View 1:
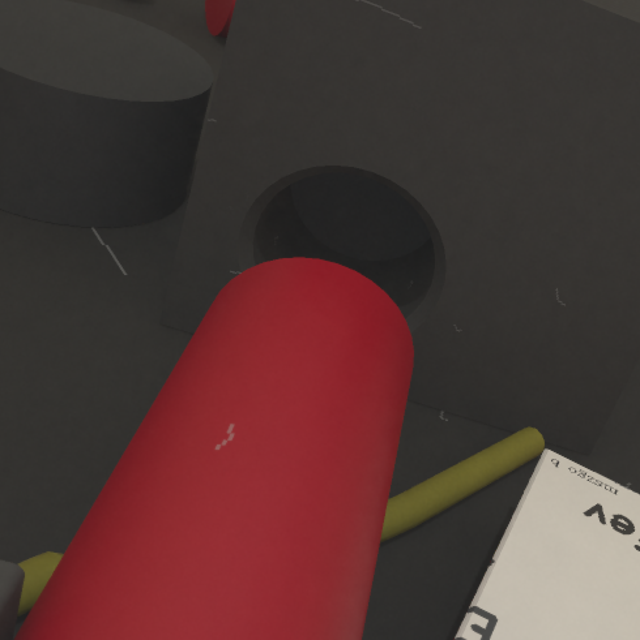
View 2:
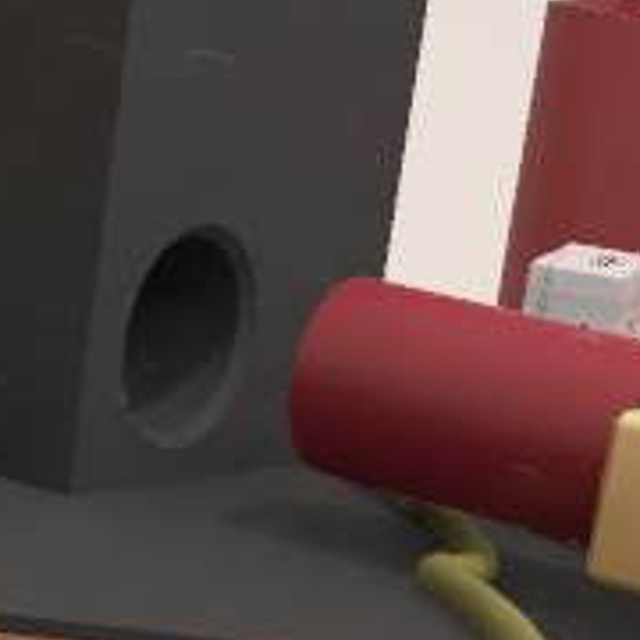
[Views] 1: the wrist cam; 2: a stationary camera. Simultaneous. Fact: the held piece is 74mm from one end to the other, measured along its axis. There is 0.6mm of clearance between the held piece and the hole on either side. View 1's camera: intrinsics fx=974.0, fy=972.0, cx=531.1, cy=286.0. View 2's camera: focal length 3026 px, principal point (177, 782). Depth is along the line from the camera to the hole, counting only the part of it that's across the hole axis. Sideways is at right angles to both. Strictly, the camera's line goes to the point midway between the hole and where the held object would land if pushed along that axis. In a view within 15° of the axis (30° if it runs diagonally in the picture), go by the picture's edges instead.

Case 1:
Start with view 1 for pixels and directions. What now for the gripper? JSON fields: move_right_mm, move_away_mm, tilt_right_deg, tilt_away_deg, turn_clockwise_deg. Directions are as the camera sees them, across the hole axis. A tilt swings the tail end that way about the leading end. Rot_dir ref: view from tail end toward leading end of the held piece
{"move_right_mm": 0.0, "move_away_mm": 0.0, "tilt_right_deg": 0, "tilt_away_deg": 0, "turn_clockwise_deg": 0}
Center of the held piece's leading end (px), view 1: (309, 350)
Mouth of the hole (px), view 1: (342, 262)
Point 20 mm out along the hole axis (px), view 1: (320, 322)
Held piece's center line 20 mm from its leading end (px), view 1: (277, 436)
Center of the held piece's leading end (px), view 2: (345, 375)
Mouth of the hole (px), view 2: (191, 337)
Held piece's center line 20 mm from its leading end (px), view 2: (460, 404)
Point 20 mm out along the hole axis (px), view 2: (300, 364)
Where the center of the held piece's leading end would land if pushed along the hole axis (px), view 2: (191, 337)
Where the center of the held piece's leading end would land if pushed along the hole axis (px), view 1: (342, 262)
